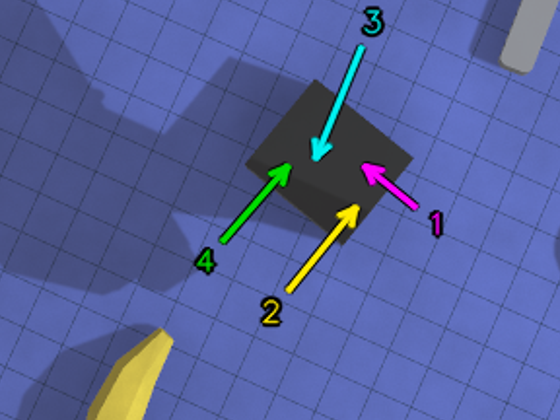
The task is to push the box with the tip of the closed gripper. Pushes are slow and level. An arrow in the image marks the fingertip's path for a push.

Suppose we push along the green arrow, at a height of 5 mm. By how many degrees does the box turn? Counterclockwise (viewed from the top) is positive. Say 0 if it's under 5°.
-21
